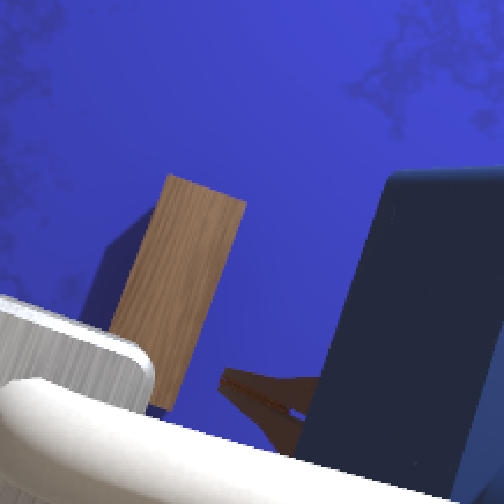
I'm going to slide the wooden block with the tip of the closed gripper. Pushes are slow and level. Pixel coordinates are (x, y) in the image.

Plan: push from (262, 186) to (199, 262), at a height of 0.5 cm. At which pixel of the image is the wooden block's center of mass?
(171, 291)

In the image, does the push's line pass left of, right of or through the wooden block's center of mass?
Through it

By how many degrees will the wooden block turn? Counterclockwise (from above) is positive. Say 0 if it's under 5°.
0
